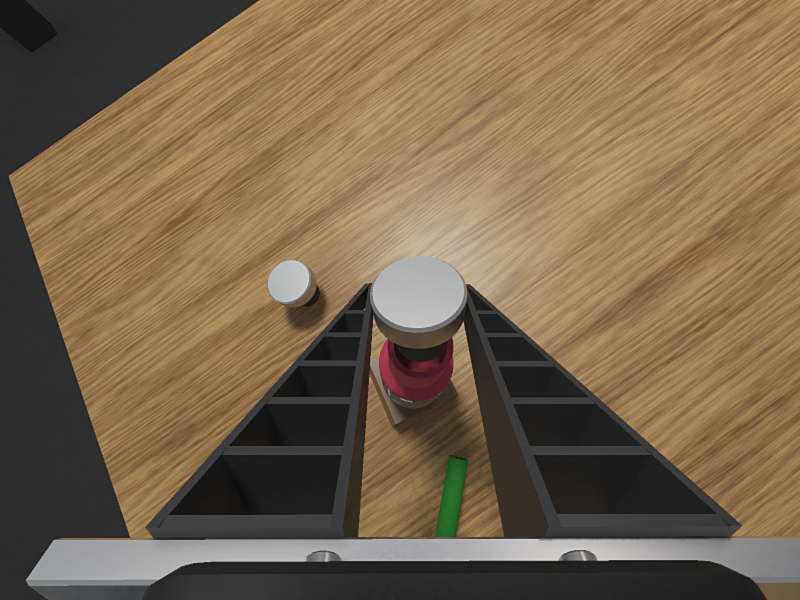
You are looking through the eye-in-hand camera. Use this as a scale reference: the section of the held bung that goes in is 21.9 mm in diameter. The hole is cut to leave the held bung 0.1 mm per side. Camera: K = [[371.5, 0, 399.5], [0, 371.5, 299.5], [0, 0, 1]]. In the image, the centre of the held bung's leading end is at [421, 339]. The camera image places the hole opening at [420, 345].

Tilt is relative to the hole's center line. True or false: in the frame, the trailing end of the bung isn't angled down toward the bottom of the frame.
True

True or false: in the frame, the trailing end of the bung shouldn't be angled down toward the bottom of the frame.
False

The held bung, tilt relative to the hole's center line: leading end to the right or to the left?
Right

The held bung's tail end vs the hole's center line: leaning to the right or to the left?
Left
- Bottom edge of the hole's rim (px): [421, 372]
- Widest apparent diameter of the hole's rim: 54 px
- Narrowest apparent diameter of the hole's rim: 52 px
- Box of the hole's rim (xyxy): [393, 319, 447, 372]
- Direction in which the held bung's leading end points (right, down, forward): [0.08, 0.60, 0.79]

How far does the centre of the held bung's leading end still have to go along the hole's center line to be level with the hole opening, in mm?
Unclear when looking along the axis: about 10 to 26 mm. A look from the side would help.
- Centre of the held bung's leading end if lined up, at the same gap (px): [422, 336]
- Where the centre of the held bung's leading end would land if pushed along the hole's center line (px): [419, 347]
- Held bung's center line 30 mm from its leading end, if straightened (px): [427, 314]
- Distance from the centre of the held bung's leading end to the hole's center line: 1 mm
